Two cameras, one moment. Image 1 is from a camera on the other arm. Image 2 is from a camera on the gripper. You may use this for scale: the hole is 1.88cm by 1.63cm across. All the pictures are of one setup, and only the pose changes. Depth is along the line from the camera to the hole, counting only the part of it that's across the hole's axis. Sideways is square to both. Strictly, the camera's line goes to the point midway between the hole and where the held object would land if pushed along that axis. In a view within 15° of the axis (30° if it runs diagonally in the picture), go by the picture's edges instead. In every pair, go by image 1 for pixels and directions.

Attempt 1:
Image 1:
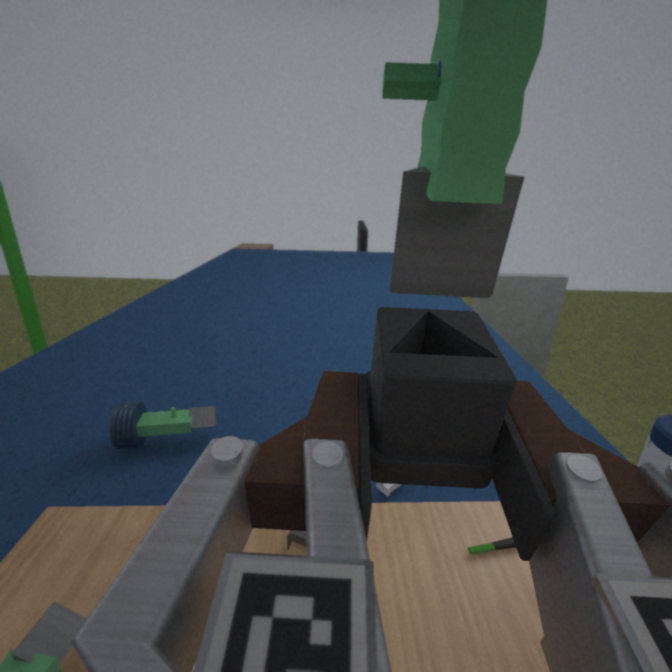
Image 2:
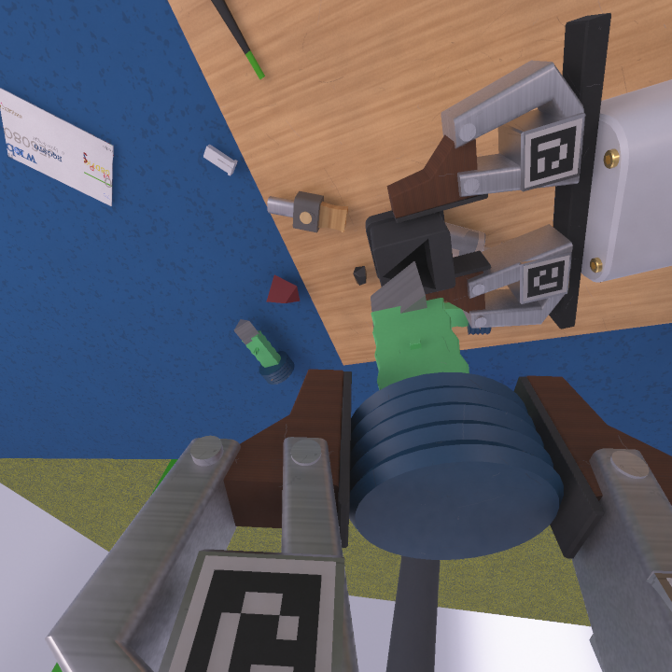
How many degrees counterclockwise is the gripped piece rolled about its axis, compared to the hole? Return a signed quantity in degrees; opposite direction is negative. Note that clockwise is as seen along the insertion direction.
-1
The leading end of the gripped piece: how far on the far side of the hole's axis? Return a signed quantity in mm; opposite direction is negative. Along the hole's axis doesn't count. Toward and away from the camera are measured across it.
5.0
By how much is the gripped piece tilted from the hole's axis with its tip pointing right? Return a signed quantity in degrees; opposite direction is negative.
0
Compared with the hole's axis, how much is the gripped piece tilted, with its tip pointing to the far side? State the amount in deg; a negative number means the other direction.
0
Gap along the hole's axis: 8.2 mm

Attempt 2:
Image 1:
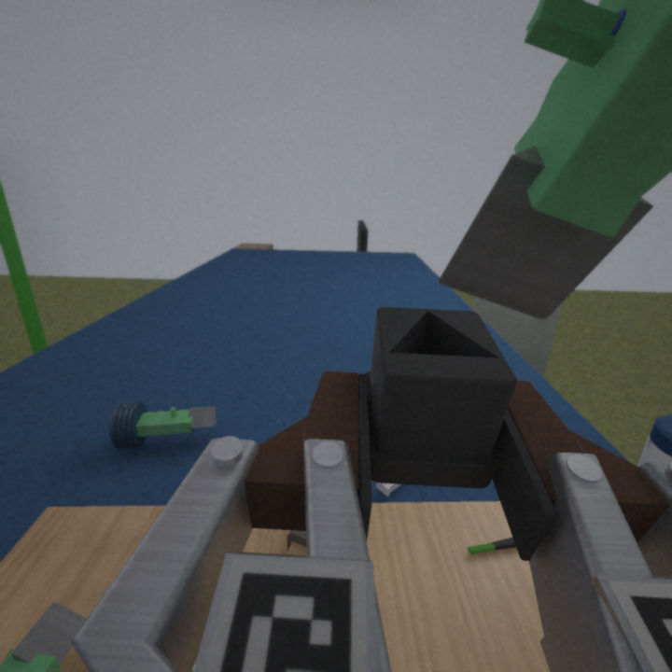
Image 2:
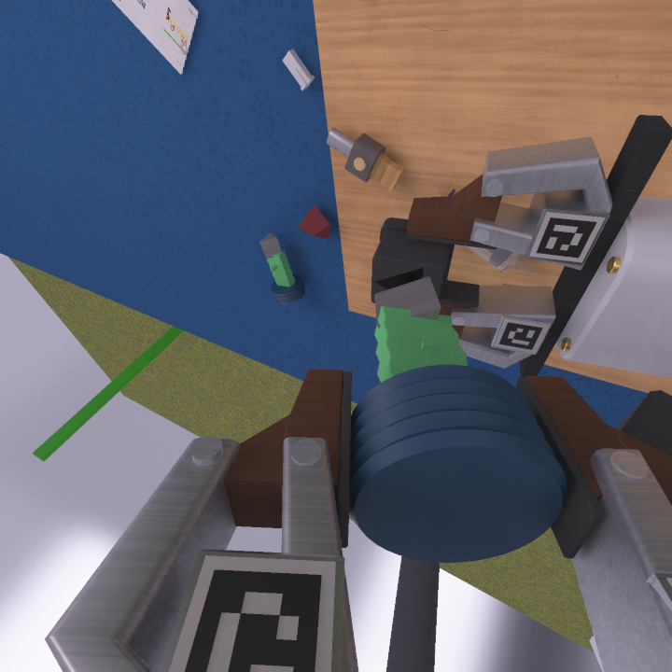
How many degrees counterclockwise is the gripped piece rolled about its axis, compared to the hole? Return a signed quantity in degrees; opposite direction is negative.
-8
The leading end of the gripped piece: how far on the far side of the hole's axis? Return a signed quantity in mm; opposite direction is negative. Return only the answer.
-0.2
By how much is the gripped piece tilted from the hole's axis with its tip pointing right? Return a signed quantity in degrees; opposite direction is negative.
-18
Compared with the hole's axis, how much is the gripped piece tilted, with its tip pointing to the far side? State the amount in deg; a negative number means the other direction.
11
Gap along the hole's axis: 12.2 mm

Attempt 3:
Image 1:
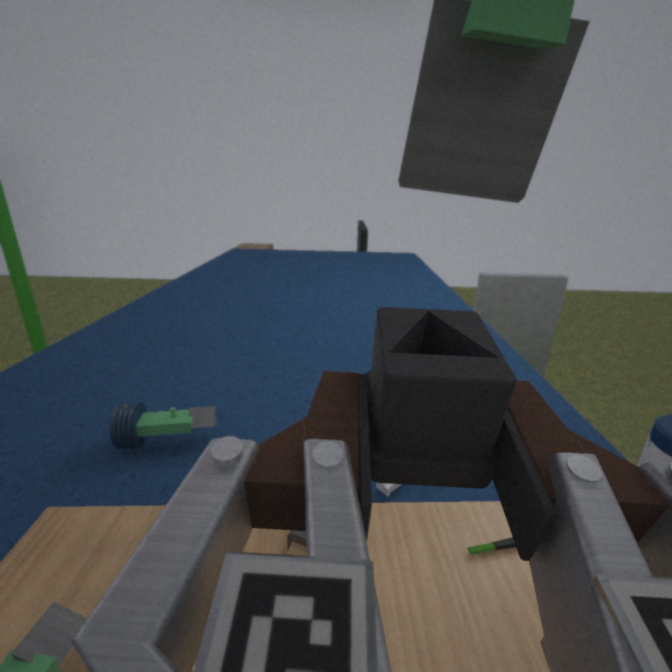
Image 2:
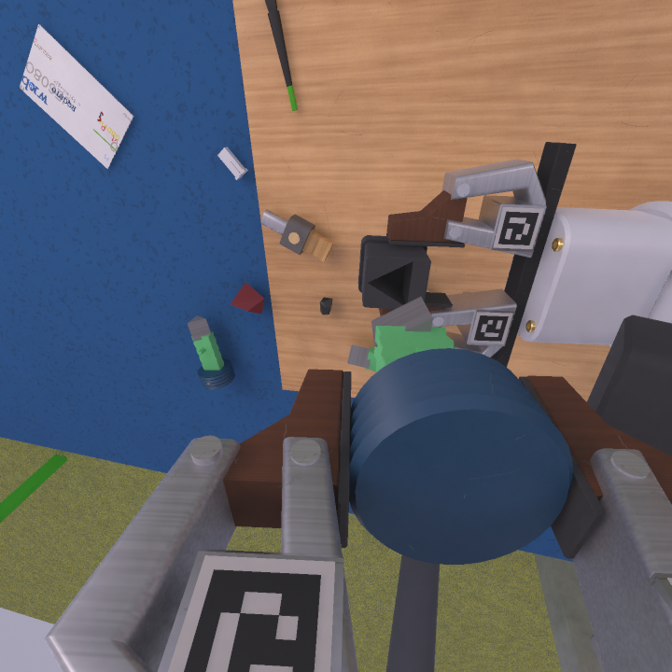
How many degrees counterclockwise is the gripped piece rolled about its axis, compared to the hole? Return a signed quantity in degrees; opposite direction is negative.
2
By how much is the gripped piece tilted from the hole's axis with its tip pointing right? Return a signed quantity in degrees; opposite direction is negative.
-5
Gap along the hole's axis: 25.9 mm

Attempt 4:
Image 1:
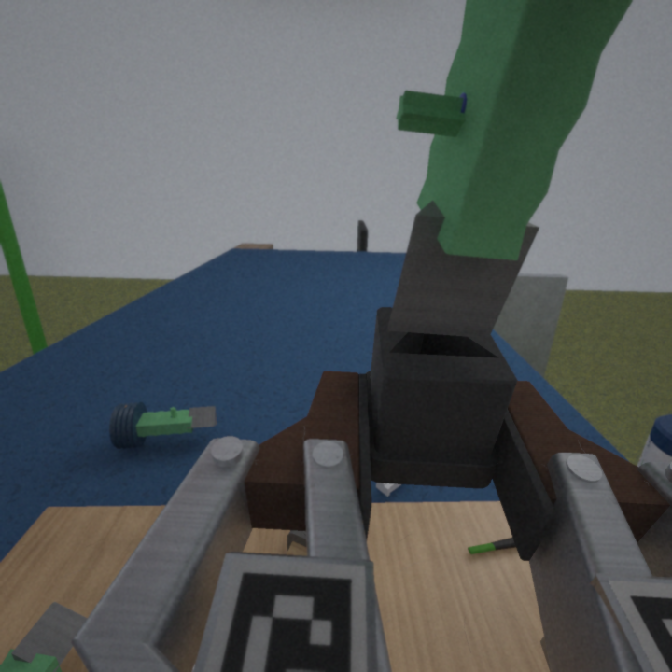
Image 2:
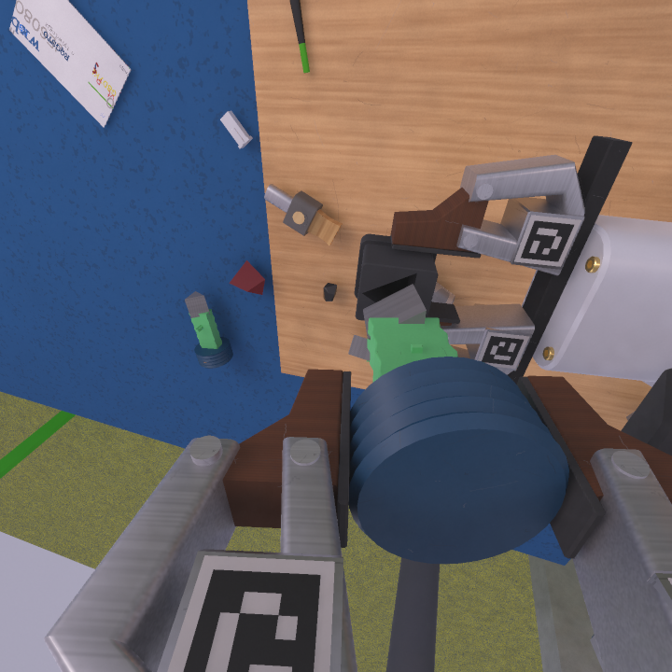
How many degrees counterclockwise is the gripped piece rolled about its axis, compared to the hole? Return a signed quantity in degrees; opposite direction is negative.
5
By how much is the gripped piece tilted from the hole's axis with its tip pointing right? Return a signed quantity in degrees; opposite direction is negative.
-6
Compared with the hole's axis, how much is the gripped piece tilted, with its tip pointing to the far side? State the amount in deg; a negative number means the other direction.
5
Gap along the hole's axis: 4.2 mm
